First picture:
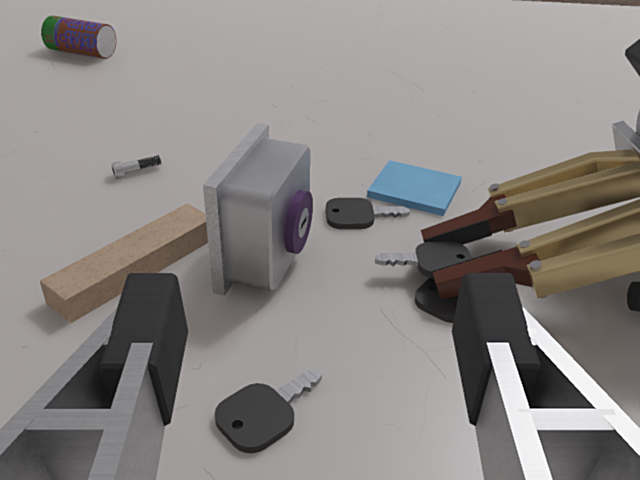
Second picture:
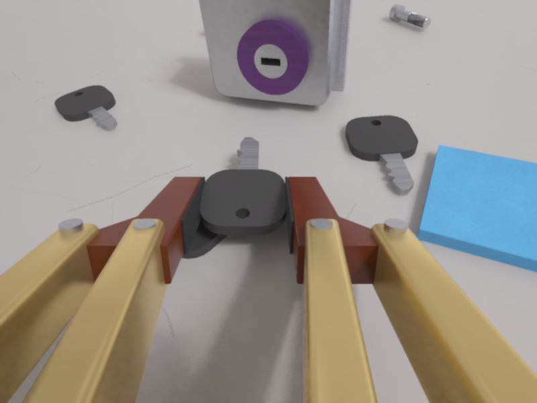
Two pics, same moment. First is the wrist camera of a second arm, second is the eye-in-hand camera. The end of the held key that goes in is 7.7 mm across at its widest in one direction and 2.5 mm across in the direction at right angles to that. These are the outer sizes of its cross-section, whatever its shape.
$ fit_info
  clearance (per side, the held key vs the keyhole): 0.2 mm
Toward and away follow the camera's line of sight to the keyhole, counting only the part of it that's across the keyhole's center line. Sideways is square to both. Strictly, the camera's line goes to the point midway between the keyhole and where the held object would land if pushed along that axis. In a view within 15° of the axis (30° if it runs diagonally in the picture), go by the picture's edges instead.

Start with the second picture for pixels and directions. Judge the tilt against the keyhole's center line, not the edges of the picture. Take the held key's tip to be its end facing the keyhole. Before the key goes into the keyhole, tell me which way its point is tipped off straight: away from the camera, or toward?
Away
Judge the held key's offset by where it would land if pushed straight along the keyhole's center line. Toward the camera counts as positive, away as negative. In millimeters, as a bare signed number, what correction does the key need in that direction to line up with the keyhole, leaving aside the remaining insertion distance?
11
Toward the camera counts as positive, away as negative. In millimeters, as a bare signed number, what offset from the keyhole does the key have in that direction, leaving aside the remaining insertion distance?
-11
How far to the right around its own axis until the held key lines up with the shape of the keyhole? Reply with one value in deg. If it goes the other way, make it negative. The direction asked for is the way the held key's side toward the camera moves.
-4
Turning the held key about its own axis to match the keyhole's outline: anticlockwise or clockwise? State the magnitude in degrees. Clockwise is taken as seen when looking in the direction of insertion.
anticlockwise, 4 degrees
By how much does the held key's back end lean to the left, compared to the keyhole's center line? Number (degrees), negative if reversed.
-15
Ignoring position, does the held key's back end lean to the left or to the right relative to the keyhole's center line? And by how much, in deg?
right, 15 degrees
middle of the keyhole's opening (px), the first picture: [303, 222]
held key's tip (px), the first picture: [375, 260]
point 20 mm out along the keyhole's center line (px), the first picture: [346, 231]
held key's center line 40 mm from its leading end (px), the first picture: [463, 259]
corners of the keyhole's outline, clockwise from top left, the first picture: [306, 215], [306, 220], [300, 230], [300, 225]
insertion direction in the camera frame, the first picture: [-0.96, -0.19, 0.23]
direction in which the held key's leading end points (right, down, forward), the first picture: [-1.00, 0.01, -0.02]
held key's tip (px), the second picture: [248, 140]
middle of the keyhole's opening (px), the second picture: [270, 61]
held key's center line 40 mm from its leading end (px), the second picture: [242, 221]
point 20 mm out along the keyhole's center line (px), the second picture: [253, 85]
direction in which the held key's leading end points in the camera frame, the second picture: [0.00, -0.69, 0.72]
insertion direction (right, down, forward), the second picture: [0.31, -0.68, 0.66]
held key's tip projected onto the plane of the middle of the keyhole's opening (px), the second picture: [276, 94]
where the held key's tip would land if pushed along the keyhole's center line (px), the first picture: [304, 245]
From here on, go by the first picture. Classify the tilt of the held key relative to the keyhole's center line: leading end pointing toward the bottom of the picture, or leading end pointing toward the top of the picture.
down
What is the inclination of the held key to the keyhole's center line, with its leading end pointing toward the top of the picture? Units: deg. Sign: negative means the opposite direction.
-12
